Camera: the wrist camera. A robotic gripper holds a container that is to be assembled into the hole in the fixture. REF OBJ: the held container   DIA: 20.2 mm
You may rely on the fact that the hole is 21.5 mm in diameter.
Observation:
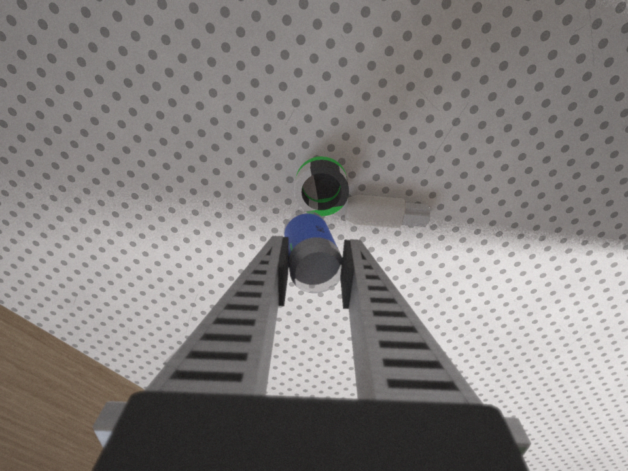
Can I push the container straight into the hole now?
No. Tilt the container's back end 8 deg left and 8 deg away from the camera, pivoting on its leading end. Move the container 8 mm right and 6 mm towards the camera. Then push it straight in.
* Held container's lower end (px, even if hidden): [305, 229]
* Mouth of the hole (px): [321, 192]
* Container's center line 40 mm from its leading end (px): [317, 271]
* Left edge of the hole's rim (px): [301, 191]
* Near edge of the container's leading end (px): [305, 213]
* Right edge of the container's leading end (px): [322, 229]
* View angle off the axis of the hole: 24 deg
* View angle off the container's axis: 23 deg
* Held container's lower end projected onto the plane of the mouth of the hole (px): [307, 201]
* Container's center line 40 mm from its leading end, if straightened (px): [301, 285]
